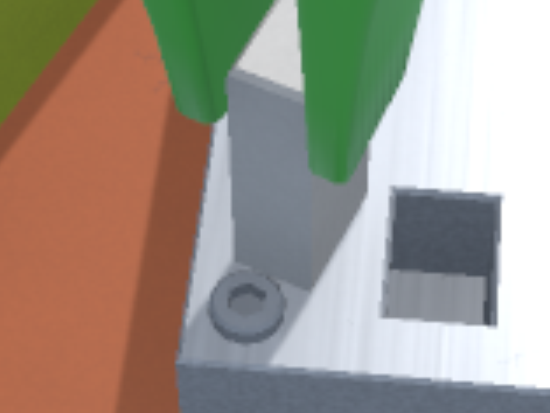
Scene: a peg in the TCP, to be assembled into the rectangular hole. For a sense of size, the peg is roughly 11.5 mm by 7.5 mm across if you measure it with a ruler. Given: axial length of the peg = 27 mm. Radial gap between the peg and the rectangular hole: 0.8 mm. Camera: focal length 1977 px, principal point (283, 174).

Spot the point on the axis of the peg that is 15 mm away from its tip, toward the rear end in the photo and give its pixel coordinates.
(301, 127)
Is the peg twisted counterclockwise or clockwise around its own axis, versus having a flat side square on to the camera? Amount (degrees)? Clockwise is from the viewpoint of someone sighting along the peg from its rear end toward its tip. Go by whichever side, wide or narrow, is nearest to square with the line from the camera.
25.7 degrees clockwise
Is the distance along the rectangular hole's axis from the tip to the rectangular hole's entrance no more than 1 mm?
yes
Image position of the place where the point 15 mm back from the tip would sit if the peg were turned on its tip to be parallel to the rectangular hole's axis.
(301, 127)
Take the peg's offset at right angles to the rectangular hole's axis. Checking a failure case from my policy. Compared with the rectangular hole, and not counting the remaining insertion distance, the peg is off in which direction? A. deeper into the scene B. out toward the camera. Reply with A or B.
A
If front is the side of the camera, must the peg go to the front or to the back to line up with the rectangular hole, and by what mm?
To the front, 1 mm.
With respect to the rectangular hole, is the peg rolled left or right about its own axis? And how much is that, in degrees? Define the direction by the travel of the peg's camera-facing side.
20.6 degrees left
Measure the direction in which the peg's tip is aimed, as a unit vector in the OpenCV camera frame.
[0.00, 0.60, 0.80]
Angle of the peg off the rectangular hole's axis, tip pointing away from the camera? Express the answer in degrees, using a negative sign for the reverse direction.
0.0
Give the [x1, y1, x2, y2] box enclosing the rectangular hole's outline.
[385, 190, 496, 321]
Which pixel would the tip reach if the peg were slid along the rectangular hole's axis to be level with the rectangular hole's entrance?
(301, 232)
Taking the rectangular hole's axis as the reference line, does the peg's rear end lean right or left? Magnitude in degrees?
0.0 degrees
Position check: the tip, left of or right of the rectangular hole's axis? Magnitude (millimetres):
13 mm left
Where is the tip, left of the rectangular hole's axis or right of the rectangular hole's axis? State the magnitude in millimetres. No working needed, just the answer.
13 mm left
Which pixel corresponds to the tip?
(301, 231)
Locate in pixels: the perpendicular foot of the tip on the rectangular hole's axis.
(442, 253)
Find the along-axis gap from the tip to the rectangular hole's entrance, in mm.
0
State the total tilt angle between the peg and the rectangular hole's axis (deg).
0.0
